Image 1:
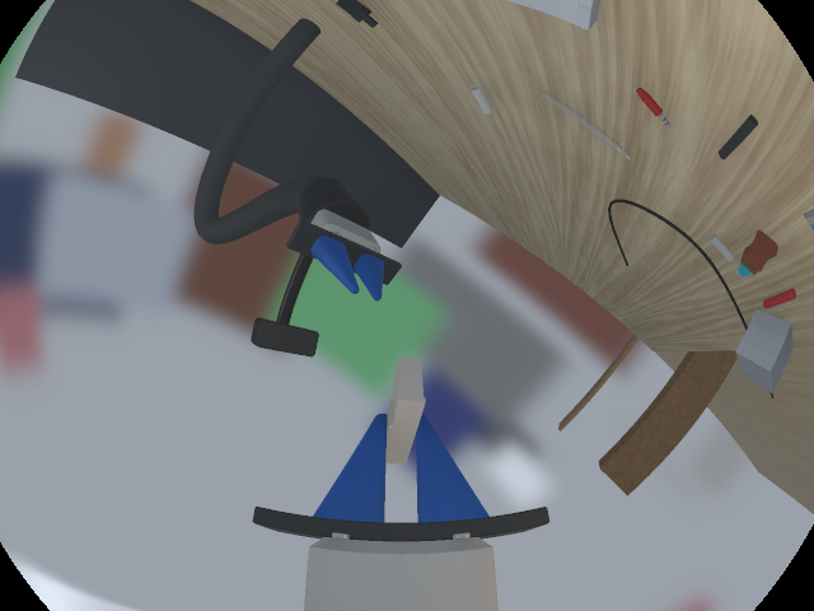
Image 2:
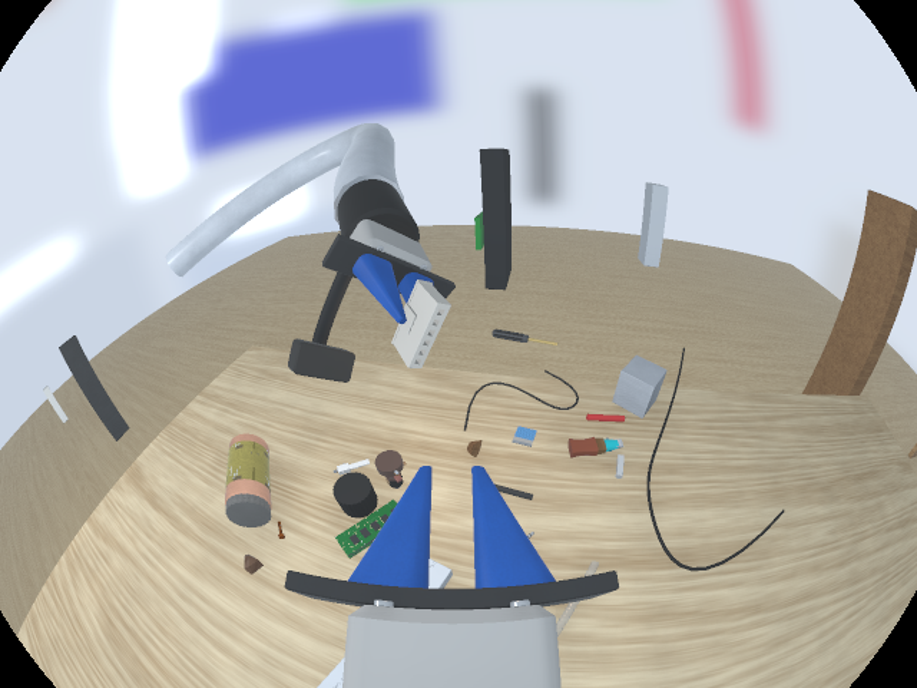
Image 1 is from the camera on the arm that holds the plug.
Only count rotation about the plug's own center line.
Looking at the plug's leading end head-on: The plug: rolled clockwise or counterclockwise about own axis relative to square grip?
counterclockwise
